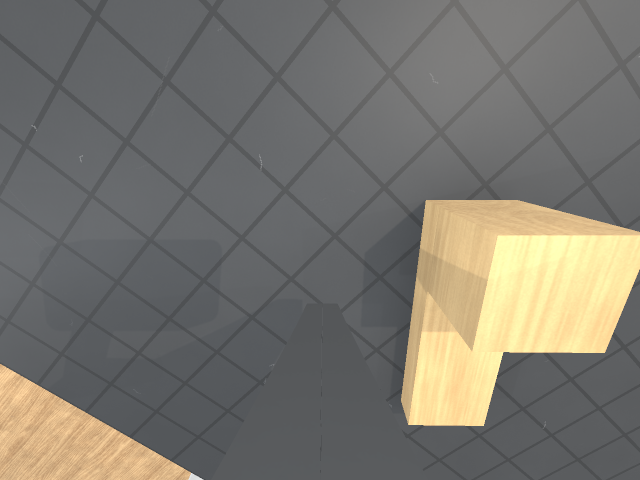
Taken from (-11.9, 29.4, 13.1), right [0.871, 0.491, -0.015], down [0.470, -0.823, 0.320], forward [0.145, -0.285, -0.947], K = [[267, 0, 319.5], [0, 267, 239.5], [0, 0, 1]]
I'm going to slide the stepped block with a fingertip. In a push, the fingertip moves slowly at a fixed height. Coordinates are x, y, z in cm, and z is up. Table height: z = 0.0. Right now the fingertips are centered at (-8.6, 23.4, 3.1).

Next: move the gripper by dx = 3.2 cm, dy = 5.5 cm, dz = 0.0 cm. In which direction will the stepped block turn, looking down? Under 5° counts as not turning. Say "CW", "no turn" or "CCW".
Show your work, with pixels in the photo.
The push goes from (322, 314) to (460, 245).
In the photo, it goes mostly right.
The center of mass is at (477, 303). Projected to the push's height, it's at (489, 316).
The push's line passes above the center of mass.
Pushing right, above the center of mass, turns it clockwise.
Answer: CW

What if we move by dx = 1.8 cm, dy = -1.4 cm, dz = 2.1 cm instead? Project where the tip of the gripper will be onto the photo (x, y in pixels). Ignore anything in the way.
(344, 393)

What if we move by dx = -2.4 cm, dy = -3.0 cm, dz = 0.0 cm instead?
(244, 341)

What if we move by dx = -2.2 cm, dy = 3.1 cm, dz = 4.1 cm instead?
(306, 279)

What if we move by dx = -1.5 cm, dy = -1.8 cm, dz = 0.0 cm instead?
(272, 328)

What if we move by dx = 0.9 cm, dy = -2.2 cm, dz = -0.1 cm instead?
(315, 356)

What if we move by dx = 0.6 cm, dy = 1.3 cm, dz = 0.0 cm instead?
(348, 297)
